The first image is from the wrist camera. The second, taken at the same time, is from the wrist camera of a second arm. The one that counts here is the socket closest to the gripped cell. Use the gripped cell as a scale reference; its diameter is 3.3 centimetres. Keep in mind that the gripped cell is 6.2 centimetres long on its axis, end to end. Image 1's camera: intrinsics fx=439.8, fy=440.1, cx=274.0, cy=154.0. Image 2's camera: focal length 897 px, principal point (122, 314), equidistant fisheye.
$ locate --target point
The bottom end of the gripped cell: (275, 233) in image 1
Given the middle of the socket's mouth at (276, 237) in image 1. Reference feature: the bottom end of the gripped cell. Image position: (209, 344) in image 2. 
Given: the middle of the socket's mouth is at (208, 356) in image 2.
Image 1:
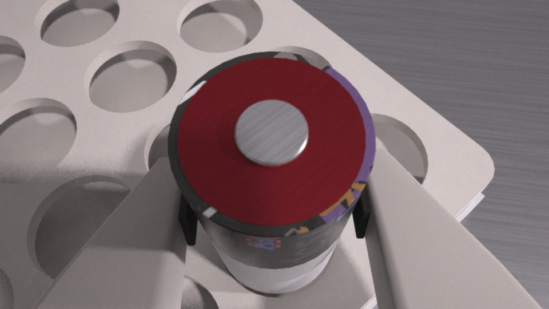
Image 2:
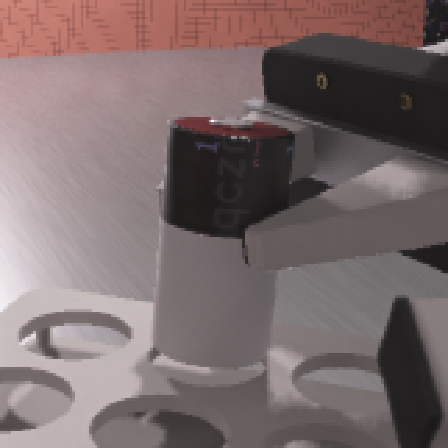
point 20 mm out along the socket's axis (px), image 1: (275, 211)
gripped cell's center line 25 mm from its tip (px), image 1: (274, 205)
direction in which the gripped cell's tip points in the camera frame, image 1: [0.01, 0.42, 0.91]
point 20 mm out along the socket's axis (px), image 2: (211, 290)
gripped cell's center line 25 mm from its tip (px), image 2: (219, 258)
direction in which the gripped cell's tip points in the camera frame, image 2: [-0.06, 0.93, 0.36]
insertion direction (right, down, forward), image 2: [0.00, 0.91, 0.41]
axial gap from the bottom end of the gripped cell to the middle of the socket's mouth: 3.9 mm
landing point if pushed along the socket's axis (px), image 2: (209, 357)
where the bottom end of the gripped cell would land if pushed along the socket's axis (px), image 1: (276, 237)
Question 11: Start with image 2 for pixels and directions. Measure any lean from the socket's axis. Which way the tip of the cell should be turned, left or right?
It should be turned to the right.
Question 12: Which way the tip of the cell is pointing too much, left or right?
It points too much to the left.
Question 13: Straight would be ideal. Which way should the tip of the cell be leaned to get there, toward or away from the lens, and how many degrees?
Away from the lens, 3°
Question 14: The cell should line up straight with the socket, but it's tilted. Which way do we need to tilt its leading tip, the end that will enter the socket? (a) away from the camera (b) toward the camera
a
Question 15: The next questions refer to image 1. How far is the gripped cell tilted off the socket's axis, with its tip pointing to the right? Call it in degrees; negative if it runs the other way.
-1
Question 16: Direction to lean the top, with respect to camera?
Away from the camera.
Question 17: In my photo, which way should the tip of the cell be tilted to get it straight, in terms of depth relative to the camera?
Toward the camera
